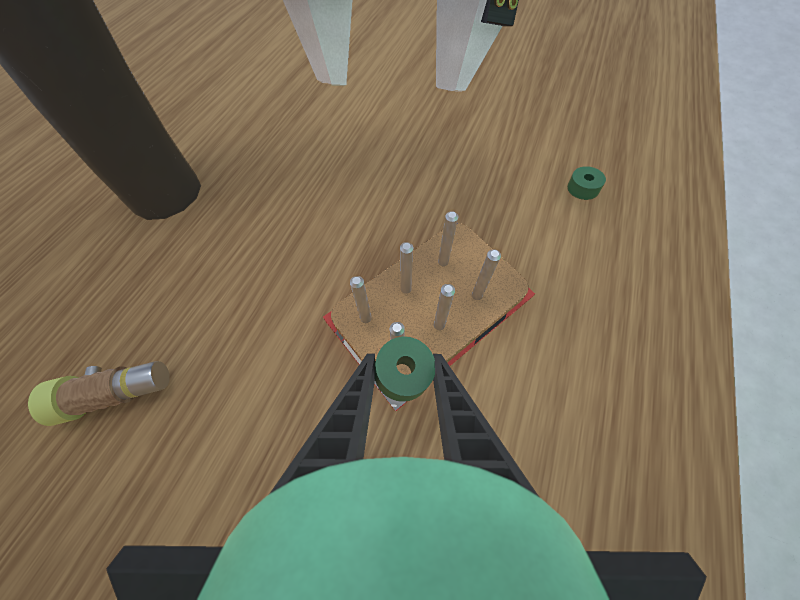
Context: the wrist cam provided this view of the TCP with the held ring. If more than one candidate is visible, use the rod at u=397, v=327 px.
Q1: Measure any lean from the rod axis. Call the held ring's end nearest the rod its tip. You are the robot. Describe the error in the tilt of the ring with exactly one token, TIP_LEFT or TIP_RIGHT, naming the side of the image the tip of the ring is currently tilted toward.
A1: TIP_LEFT

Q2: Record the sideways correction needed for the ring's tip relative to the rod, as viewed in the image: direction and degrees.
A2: Right, 8°

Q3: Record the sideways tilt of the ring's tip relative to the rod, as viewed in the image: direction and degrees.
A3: Left, 8°

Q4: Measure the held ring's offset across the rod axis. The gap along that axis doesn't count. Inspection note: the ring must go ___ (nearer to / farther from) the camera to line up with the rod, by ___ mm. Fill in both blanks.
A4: Farther from, 26 mm

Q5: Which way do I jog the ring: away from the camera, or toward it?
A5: away

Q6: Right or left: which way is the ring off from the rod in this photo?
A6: It's off to the right.

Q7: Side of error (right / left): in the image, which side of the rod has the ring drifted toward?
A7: Right
